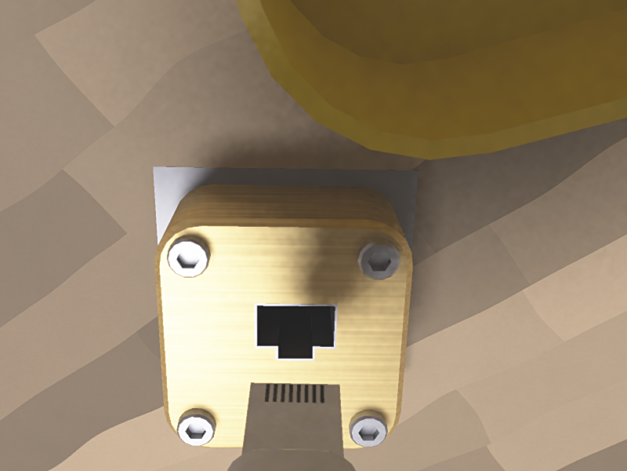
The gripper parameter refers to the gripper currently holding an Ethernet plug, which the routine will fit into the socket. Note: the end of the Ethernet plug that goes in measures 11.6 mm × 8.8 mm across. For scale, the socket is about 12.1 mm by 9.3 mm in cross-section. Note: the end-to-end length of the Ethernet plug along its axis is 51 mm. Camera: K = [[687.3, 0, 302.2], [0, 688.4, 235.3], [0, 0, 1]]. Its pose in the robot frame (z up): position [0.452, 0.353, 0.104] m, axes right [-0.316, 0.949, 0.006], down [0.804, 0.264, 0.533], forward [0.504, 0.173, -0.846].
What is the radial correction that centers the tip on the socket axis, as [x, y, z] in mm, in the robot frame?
[-1.7, -0.4, -0.3]
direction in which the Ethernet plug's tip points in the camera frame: [0.01, -0.45, 0.90]

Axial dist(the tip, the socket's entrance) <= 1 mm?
no
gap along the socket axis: 17.5 mm

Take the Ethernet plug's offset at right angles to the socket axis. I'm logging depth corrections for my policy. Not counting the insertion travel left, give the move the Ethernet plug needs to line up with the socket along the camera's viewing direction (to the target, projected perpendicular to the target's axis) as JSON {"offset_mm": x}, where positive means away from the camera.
{"offset_mm": -1.8}

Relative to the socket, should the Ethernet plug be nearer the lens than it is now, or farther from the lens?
Nearer

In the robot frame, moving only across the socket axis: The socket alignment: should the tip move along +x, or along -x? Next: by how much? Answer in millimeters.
1.7 mm -x
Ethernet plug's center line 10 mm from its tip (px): x=293, y=457

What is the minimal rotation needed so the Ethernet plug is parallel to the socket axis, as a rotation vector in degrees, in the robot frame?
[1, -5, 0]

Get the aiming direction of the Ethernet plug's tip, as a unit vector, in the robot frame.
[0.09, 0.05, -0.99]
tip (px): x=294, y=402
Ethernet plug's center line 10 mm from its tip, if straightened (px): x=294, y=451
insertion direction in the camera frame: [-0.01, -0.36, 0.93]
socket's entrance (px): x=295, y=326

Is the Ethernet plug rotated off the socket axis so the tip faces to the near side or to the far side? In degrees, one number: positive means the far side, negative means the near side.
-5

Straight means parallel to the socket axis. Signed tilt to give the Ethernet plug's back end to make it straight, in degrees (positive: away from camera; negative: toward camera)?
-5°
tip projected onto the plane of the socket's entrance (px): x=294, y=336

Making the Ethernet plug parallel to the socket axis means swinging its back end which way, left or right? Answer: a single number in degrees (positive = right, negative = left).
+1
